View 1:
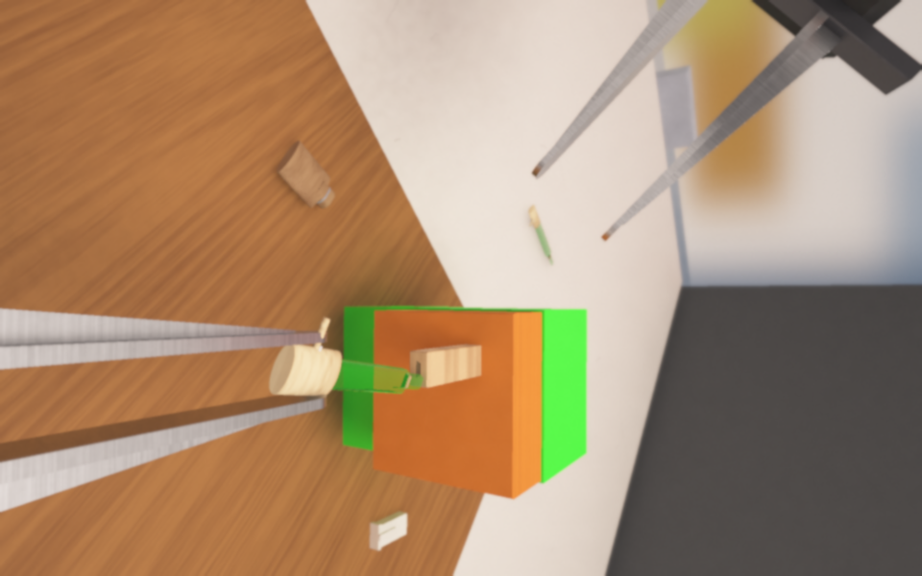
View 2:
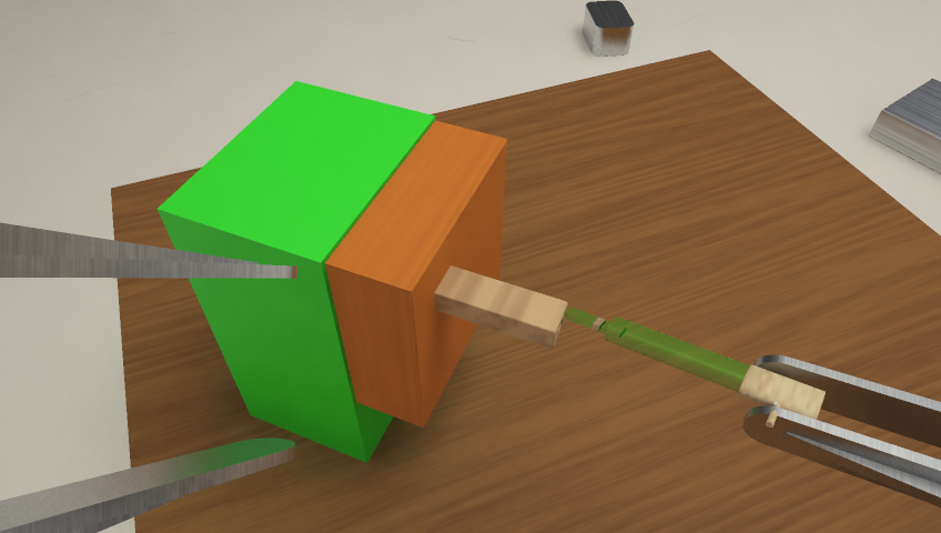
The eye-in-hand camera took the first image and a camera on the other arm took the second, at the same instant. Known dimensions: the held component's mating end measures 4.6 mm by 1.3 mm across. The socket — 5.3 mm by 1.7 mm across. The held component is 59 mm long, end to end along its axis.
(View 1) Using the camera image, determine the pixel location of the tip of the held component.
[420, 382]
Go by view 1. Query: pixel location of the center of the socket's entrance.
[418, 369]
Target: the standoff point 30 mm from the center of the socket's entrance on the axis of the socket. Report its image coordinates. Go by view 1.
[347, 381]
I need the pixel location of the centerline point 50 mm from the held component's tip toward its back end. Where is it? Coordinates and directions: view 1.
[310, 371]
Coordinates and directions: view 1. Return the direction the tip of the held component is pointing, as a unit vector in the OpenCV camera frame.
[0.39, 0.20, 0.90]
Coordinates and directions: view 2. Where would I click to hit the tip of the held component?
[567, 311]
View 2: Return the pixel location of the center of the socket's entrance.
[560, 325]
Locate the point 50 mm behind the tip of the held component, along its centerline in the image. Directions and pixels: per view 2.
[777, 391]
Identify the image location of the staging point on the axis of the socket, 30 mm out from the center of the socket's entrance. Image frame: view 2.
[682, 364]
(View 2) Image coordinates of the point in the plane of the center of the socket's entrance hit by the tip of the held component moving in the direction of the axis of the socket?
[565, 311]
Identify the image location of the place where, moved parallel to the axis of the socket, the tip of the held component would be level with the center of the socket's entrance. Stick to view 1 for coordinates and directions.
[421, 382]
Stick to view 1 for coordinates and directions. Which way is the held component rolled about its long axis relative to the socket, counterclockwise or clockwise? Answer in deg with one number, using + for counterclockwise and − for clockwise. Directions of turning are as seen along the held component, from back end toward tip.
-16
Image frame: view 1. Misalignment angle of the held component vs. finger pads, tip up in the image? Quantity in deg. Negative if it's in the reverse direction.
-10
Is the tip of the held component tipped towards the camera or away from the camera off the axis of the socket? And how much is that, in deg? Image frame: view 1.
away, 10°
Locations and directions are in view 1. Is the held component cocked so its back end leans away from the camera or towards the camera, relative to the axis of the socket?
towards
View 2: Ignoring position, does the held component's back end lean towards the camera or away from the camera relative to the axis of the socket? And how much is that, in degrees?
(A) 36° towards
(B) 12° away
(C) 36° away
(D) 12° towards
D
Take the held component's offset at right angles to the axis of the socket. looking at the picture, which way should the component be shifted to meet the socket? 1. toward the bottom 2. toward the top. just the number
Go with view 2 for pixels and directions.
1
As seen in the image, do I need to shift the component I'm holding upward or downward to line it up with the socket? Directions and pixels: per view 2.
downward
